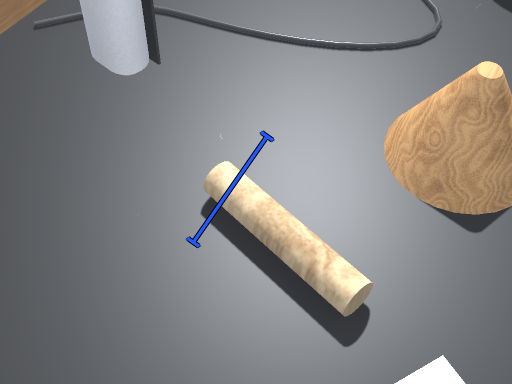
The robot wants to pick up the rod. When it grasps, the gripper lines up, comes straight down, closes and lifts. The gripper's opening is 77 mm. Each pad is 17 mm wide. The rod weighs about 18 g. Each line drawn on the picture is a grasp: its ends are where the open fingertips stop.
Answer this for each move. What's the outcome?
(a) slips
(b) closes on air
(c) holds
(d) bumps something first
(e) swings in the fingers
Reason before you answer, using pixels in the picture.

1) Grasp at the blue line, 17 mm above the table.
Open fingertips: [193, 242] and [267, 136]
Way in: clear.
The fingers overlap it by 3 mm from their tips.
They meet a corner or a slope.
That's too steep for friction to hold.
Answer: a
